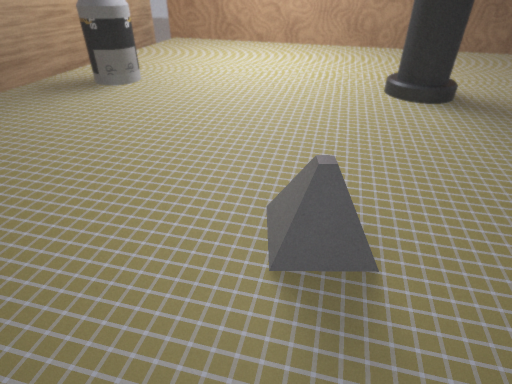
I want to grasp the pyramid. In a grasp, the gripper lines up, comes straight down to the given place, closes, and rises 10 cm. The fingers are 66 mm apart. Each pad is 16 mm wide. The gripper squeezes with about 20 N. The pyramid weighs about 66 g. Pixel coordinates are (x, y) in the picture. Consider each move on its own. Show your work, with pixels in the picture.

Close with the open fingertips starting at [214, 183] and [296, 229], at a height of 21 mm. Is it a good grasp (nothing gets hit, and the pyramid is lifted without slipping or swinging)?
Way in: a finger hits the pyramid at [306, 208].
Answer: No

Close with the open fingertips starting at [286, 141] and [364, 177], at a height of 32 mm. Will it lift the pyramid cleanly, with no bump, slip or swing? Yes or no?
Way in: clear.
Between the pads: nothing. They close 4 mm to the side of it.
Answer: No
